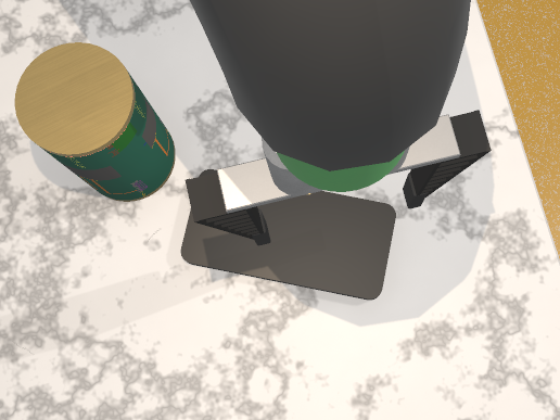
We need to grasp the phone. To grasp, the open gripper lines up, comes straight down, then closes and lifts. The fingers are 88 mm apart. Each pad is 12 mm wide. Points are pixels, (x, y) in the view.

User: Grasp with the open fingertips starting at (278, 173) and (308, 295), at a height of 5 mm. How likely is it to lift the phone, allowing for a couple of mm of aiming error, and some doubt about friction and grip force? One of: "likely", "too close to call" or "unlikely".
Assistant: too close to call
